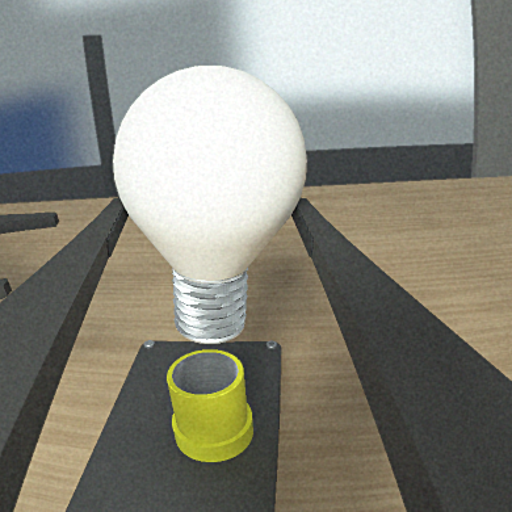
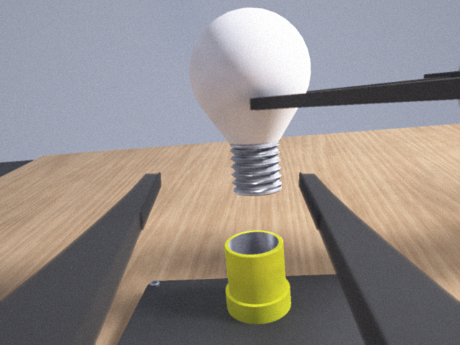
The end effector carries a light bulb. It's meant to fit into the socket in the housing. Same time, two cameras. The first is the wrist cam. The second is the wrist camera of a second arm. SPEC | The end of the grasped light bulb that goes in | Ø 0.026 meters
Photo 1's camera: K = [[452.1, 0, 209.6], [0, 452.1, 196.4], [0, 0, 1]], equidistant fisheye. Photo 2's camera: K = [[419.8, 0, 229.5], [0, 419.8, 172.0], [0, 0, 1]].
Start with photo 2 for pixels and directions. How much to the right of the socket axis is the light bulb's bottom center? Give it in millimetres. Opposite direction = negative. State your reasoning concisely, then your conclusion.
Bottom at x=257, y=190, socket at x=253, y=242
Gap along the axis ≈ 26.8 mm
Pushed straight in, it lands at x=261, y=237
Its miss has a component of 8.3 px right
Scale that way ≈ 1.88 px/mm
Offset = 8.3 / 1.88 = 4.4 mm
So: +4.4

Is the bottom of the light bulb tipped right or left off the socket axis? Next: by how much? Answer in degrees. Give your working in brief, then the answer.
Bottom at x=257, y=190
50 mm back along its center line: x=250, y=92
If it were straight, that would be at x=249, y=93
The difference has a component of 1.6 px right
At about 2.04 px/mm, that's 1.6 / 2.04 = 0.8 mm
Its tail end leans asin(0.8 / 50) = 1° that way, so its bottom points left
So: 1° left

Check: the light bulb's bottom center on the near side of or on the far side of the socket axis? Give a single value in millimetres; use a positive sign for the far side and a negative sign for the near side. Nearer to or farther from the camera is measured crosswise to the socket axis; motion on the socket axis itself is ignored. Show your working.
Photo 2: bottom at x=257, y=190, socket at x=253, y=242
Photo 1: bottom at x=210, y=324, socket at x=204, y=372
Let g be the gap along the axis, d the offset away from photo 2's camera, and s the offset to the right in photo 2
s ≈ 4.4 mm
In photo 2 it looks 26.3 mm out along the axis: 0.9 g + 0.44 d = 26.3
In photo 1 it looks 4.3 mm across the axis (right is positive): 0.98 d - 0.18 s = 4.3
Solving: g = 26.7 mm, d = 5.2 mm
So: +5.2

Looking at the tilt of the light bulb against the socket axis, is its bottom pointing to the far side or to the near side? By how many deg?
6° to the near side

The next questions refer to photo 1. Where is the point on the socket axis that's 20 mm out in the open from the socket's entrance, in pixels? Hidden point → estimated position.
x=199, y=332

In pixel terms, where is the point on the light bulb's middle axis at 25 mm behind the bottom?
x=210, y=263

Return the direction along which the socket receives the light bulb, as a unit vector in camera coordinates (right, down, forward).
[0.10, 0.94, 0.31]

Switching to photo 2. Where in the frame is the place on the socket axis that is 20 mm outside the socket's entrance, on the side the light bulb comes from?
x=250, y=207

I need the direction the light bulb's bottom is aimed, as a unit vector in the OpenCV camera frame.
[0.08, 0.98, 0.18]

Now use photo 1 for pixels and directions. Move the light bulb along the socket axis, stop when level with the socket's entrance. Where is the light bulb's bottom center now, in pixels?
x=217, y=379
